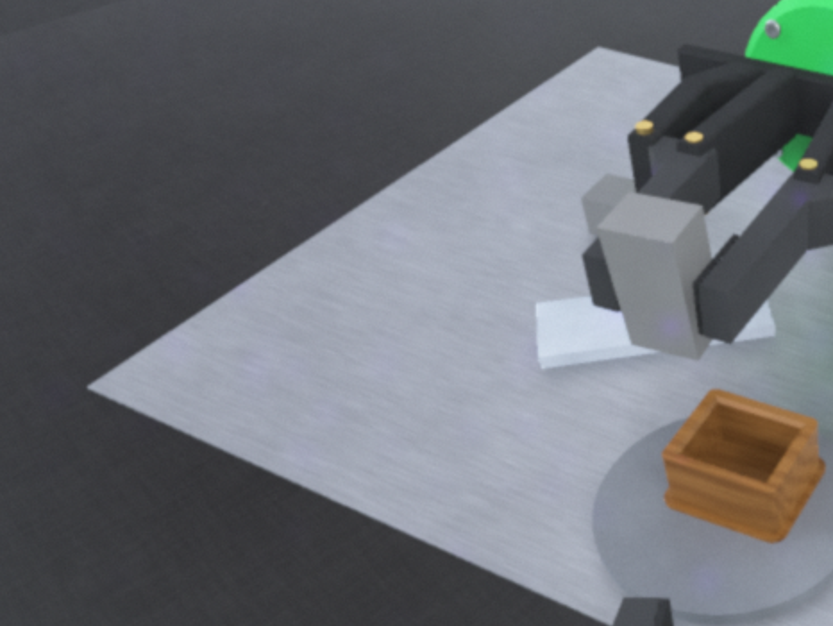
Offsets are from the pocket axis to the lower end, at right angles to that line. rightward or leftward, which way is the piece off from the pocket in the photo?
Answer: leftward
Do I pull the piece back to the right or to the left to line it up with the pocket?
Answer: right
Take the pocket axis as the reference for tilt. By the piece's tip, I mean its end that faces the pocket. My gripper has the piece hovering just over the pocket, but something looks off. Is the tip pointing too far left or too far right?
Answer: Too far right.
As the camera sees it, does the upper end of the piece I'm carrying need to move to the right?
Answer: Yes
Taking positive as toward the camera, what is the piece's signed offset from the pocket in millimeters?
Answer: -9.1 mm
